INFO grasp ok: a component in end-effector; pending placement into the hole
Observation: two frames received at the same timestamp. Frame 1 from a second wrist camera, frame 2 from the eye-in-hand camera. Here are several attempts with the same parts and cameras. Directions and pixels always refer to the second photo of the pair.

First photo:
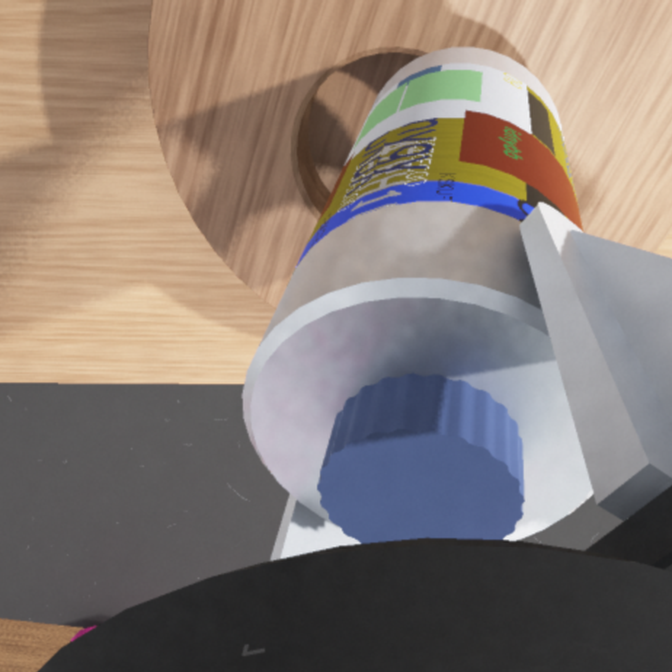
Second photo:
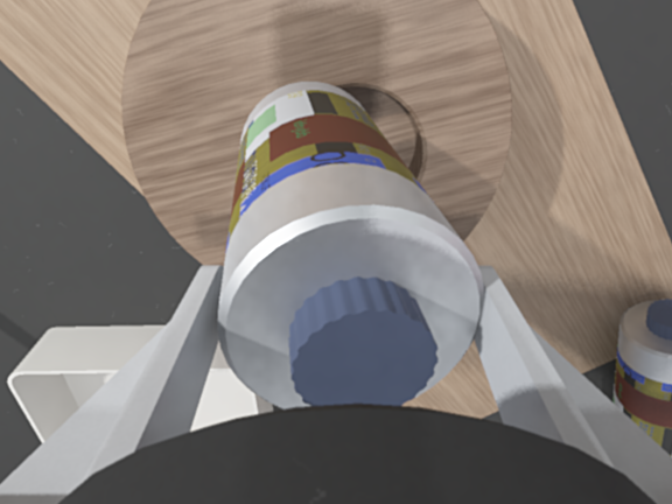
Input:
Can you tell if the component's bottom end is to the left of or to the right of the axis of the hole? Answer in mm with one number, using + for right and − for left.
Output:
-23.2

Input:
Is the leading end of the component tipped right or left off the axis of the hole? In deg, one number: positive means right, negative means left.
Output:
-8

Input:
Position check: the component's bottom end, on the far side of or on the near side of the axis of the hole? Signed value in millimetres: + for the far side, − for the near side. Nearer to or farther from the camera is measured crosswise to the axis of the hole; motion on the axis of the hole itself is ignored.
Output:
-11.1

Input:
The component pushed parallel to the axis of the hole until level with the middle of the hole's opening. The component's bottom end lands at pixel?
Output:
(312, 137)

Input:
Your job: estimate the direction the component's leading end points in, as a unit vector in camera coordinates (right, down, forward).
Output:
[-0.14, -0.54, 0.83]

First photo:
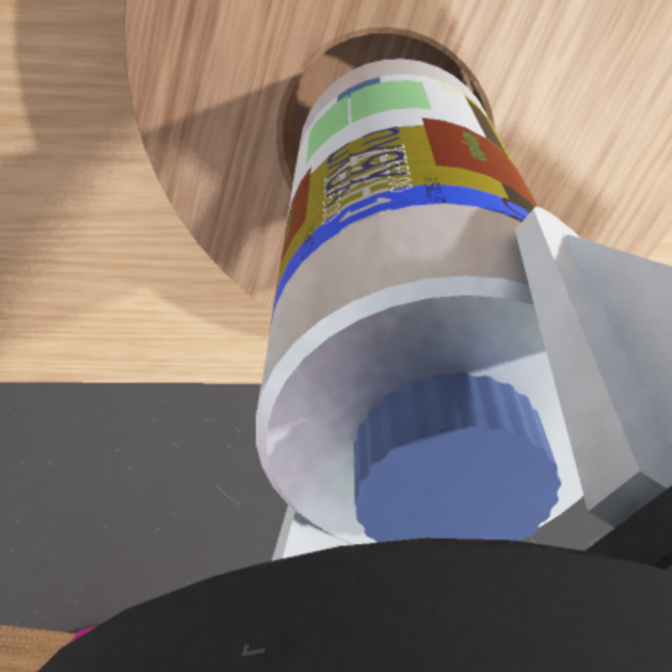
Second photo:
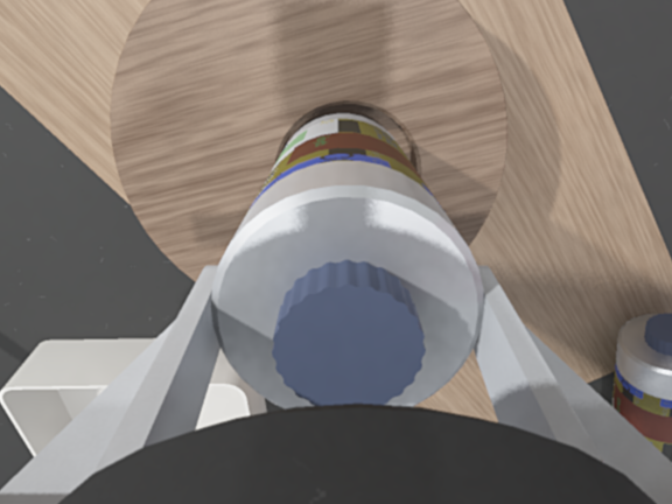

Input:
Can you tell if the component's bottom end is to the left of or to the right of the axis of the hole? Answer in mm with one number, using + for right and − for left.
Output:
-2.9

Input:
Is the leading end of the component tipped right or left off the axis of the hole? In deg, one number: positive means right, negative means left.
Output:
0

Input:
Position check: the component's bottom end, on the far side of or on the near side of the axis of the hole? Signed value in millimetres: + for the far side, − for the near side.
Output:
-3.6

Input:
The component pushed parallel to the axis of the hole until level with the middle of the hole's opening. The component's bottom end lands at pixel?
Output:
(342, 170)

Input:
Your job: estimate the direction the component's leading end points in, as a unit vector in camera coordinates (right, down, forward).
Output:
[0.00, -0.43, 0.90]

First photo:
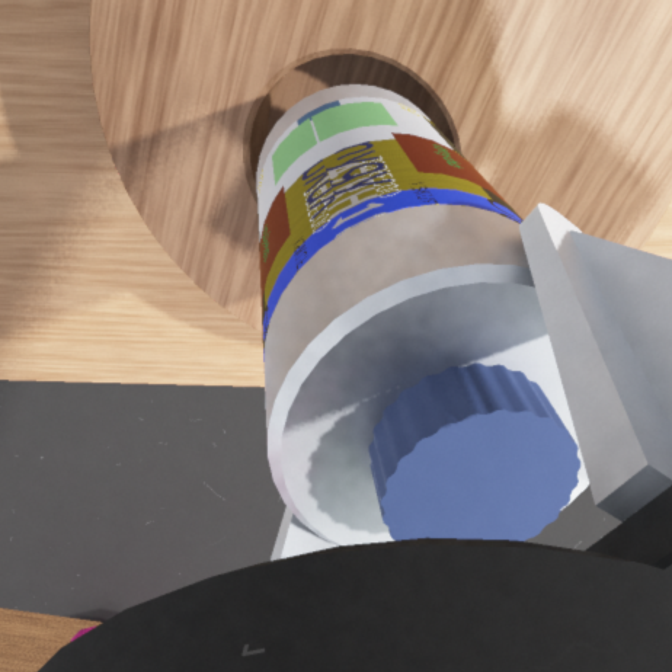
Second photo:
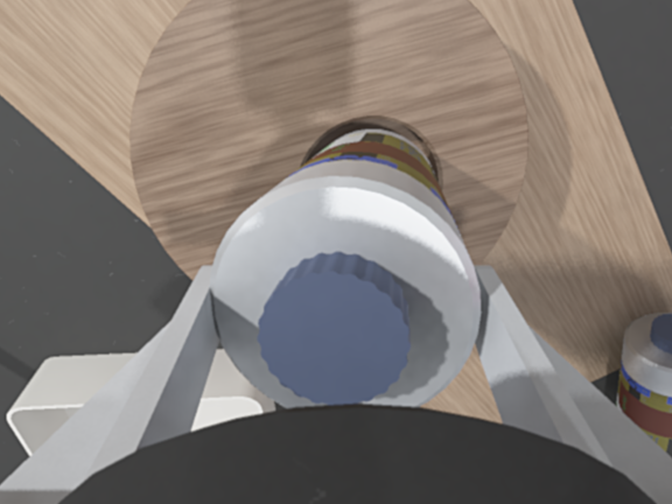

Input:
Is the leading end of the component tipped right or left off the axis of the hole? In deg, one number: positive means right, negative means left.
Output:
6

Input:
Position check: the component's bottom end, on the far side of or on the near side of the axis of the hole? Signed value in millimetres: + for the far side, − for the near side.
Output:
-2.9

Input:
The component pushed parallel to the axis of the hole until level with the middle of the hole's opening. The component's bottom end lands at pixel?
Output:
(369, 185)

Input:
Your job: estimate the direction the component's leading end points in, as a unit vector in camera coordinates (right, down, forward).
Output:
[0.12, -0.36, 0.92]

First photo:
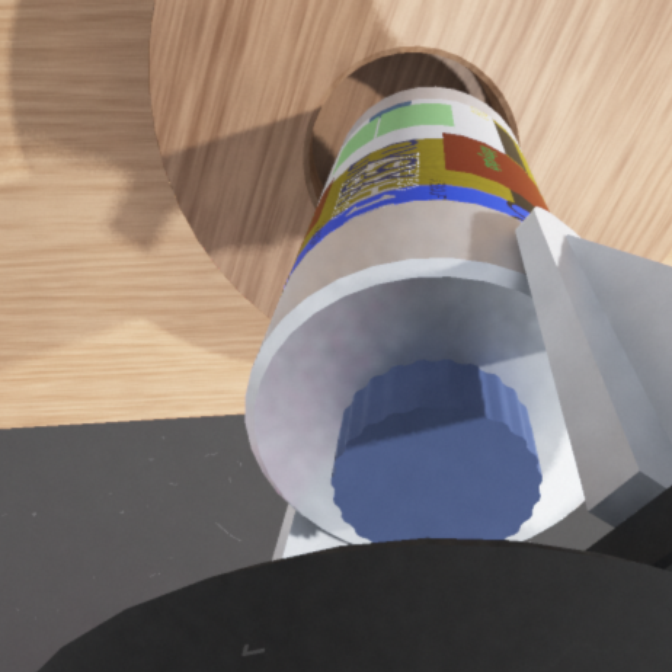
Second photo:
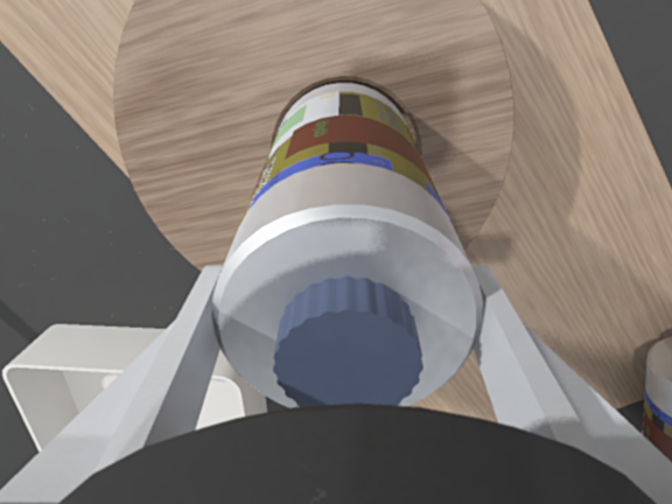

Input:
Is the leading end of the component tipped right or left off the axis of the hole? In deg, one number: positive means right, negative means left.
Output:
-7

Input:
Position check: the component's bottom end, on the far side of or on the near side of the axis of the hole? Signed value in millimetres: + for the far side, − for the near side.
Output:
-5.4

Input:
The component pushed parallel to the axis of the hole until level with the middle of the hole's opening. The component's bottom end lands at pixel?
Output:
(345, 146)

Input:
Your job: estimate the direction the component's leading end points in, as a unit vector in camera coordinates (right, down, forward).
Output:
[0.00, -0.54, 0.84]

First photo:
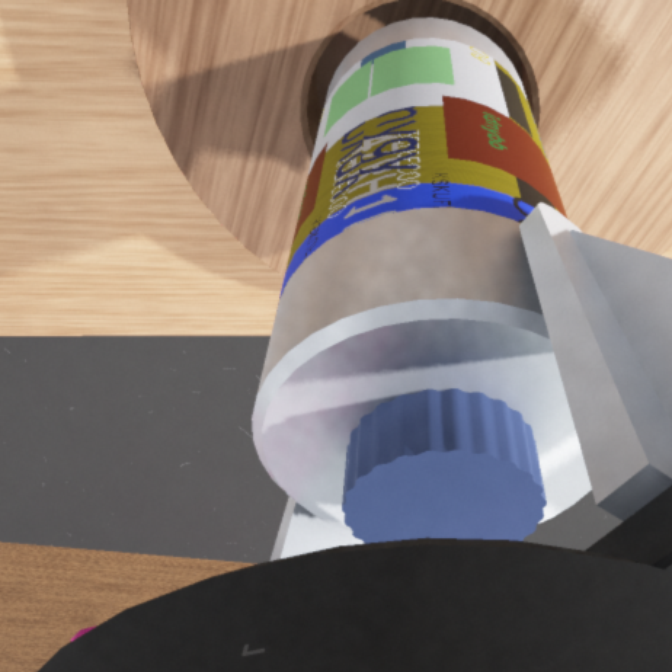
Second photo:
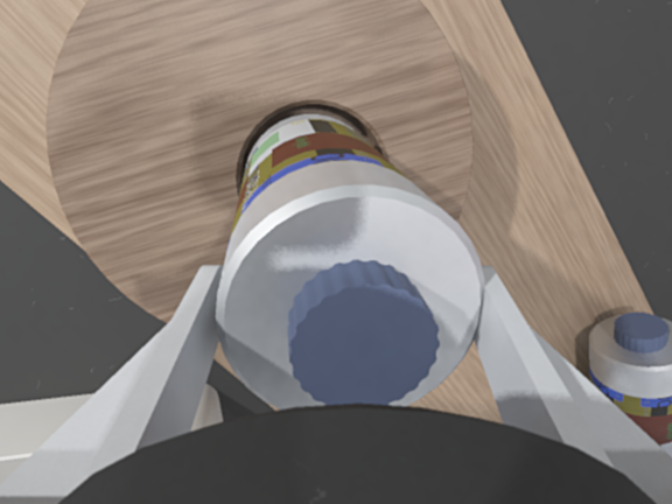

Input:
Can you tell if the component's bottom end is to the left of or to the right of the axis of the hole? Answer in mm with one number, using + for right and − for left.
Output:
-1.7

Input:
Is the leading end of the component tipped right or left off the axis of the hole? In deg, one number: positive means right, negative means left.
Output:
0

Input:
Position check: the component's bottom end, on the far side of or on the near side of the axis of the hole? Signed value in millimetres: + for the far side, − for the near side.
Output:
-1.3

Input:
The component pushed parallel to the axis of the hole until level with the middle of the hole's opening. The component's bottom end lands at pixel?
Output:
(311, 181)

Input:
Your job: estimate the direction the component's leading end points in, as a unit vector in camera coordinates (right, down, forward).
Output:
[-0.14, -0.42, 0.90]

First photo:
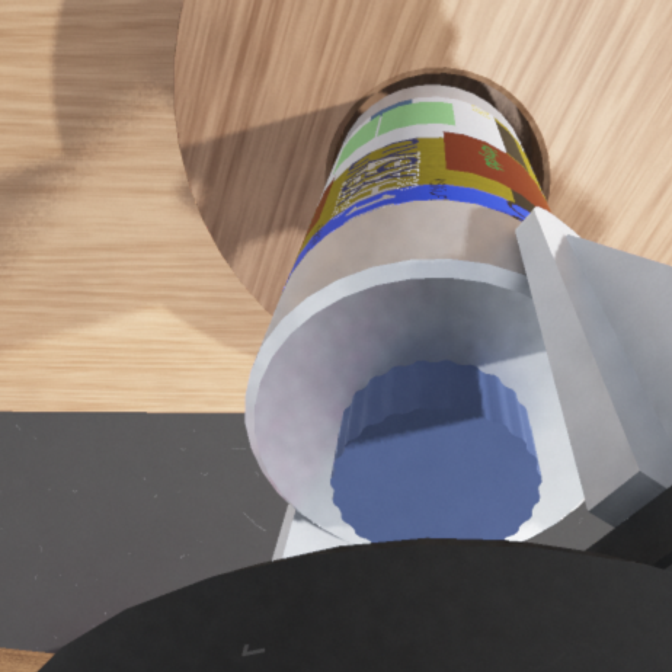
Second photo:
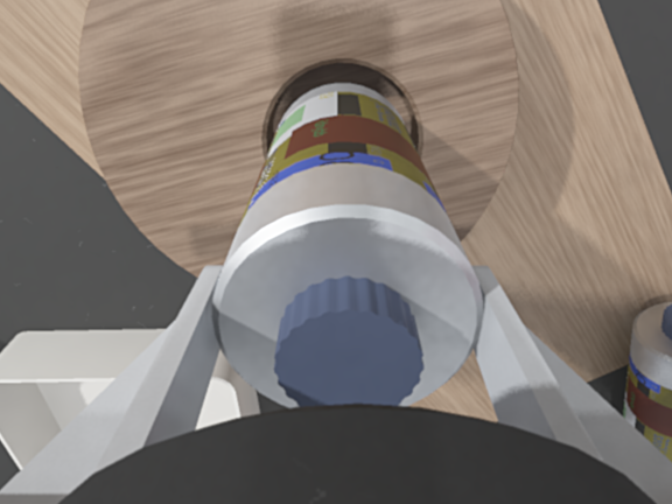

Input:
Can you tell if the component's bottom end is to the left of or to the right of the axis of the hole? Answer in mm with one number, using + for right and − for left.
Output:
-0.3

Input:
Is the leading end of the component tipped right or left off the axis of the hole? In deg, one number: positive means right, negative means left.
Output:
0

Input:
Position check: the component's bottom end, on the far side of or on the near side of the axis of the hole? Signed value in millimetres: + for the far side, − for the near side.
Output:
3.0

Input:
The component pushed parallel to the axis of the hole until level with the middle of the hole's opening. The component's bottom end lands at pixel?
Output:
(341, 152)

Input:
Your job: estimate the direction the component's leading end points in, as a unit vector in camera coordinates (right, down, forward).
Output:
[-0.01, -0.54, 0.84]
